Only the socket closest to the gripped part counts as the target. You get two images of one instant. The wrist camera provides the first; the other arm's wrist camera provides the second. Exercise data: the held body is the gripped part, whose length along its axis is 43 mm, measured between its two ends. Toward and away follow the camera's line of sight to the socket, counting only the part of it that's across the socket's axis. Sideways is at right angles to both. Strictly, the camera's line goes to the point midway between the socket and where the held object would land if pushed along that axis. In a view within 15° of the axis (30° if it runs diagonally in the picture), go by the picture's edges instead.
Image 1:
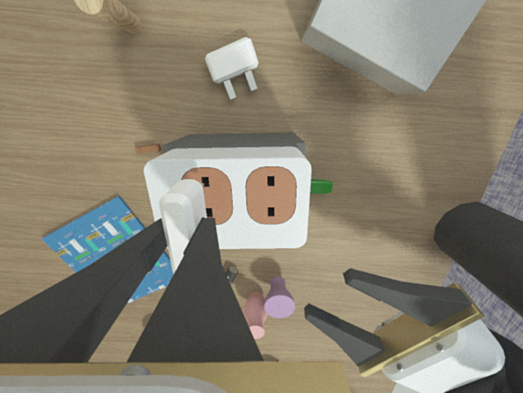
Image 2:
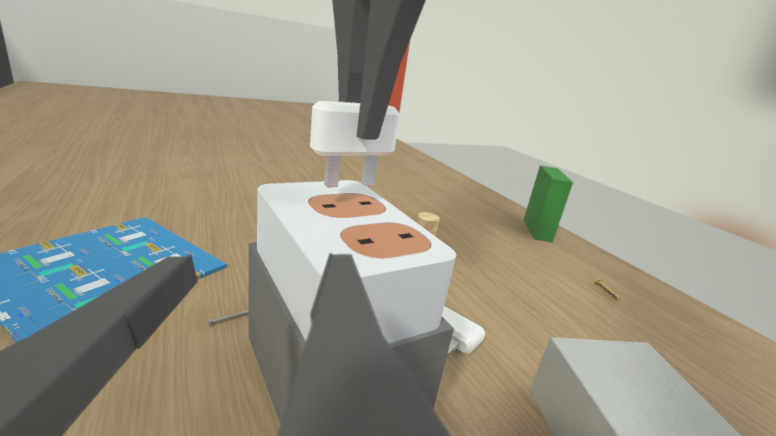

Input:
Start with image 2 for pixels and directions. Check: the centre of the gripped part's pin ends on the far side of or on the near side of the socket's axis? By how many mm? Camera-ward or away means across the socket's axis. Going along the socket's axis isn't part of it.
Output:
0 mm

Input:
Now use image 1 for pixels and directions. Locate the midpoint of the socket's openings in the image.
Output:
(207, 197)

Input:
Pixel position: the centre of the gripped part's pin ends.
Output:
(203, 204)

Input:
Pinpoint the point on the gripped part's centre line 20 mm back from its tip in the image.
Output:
(194, 220)

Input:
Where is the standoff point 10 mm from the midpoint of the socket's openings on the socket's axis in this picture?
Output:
(203, 204)

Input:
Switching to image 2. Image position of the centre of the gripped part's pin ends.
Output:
(349, 185)

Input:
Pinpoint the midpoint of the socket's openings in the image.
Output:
(347, 204)

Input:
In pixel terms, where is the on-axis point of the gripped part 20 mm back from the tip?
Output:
(353, 149)

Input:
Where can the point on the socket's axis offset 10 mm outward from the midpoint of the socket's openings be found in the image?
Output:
(349, 187)

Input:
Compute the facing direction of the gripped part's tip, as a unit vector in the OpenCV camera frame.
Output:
[-0.14, 0.91, 0.39]

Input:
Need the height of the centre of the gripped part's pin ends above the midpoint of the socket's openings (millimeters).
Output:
11

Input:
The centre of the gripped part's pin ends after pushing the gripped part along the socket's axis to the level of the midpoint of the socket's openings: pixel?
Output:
(347, 204)

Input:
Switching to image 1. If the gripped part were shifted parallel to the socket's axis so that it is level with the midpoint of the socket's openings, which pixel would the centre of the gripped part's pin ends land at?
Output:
(207, 197)
